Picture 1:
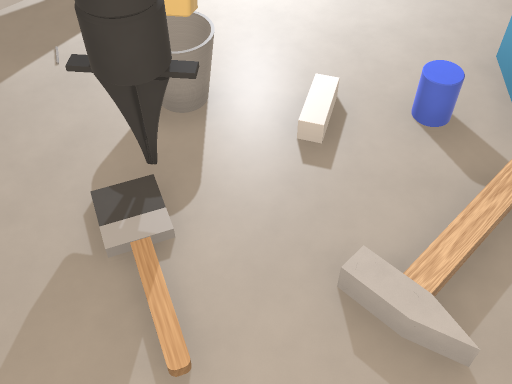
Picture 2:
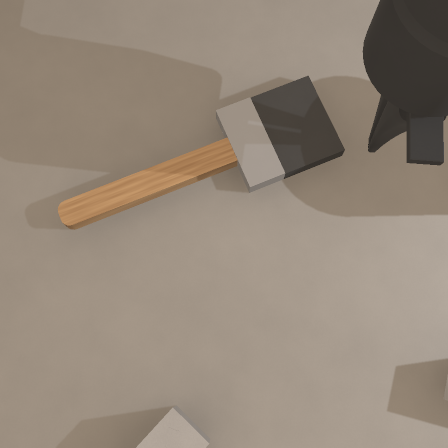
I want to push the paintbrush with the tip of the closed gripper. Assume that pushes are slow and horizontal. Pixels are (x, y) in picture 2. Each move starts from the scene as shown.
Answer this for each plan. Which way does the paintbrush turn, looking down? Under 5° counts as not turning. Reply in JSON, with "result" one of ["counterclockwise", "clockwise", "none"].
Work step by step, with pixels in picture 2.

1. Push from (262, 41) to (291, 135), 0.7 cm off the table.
Center of mass: (231, 152)
Looking along the push, its line passes 4.3 cm left of the center of mass.
Pushing on the left turns it clockwise.
Answer: {"result": "clockwise"}

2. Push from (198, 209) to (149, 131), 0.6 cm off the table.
Center of mass: (231, 152)
Looking along the push, its line passes 4.1 cm left of the center of mass.
Pushing on the left turns it clockwise.
Answer: {"result": "clockwise"}

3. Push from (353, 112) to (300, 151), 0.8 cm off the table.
Center of mass: (231, 152)
Looking along the push, its line passes 2.9 cm left of the center of mass.
Pushing on the left turns it clockwise.
Answer: {"result": "clockwise"}

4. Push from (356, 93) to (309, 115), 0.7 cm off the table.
Center of mass: (231, 152)
The line of the push goes through the center of mass.
That leaves almost no lever to turn it.
Answer: {"result": "none"}

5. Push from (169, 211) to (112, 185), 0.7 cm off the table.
Center of mass: (231, 152)
Looking along the push, its line passes 5.7 cm left of the center of mass.
Pushing on the left turns it clockwise.
Answer: {"result": "clockwise"}
